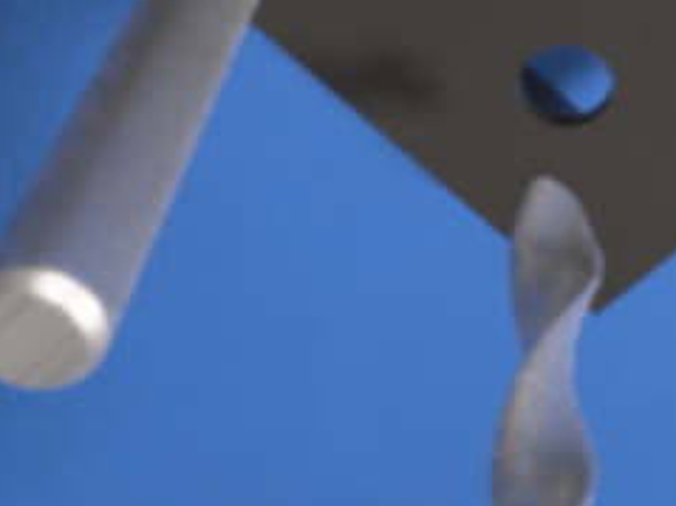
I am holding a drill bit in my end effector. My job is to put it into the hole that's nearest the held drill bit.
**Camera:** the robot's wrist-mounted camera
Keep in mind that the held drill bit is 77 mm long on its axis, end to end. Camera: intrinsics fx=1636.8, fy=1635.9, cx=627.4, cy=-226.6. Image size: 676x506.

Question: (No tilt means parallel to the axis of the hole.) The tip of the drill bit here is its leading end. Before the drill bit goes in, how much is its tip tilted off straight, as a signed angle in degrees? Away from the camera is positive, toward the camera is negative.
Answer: -9°
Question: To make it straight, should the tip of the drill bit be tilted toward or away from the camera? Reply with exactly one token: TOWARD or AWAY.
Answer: AWAY
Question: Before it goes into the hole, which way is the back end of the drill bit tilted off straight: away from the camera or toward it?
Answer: The back end is tilted 9° away from the camera.
